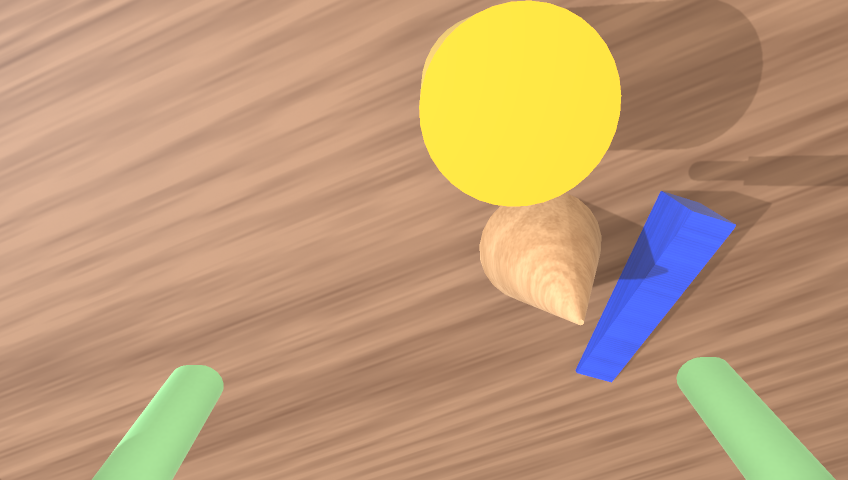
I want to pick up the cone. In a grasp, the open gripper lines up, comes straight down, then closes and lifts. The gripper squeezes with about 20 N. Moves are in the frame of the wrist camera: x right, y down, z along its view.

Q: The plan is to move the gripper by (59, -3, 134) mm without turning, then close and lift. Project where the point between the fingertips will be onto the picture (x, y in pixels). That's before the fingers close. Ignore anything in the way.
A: (564, 297)

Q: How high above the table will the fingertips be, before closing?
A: 60 mm

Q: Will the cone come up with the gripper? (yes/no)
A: yes

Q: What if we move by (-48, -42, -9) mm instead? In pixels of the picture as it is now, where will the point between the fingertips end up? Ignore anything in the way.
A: (199, 169)

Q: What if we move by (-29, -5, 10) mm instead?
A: (319, 346)
